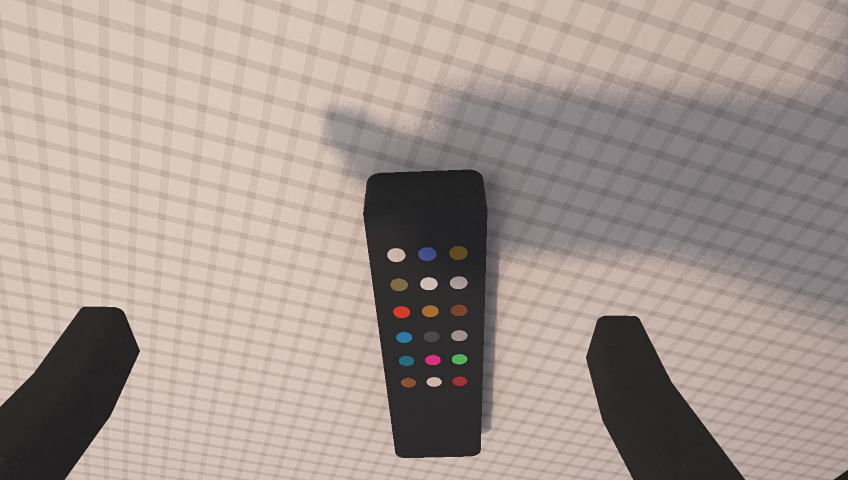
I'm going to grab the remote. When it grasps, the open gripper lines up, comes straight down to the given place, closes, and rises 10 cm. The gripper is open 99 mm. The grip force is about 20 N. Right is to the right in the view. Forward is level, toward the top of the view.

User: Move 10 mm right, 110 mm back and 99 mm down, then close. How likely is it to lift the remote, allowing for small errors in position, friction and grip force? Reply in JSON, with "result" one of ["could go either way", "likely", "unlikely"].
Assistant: {"result": "likely"}

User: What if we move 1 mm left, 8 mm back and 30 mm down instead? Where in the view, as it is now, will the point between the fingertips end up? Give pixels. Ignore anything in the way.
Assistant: (370, 268)

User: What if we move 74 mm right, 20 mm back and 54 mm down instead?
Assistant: (624, 244)

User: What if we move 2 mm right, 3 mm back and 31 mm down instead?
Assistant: (379, 252)

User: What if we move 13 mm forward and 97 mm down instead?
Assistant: (382, 79)

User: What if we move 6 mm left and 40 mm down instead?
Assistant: (352, 220)

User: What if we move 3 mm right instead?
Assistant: (377, 335)
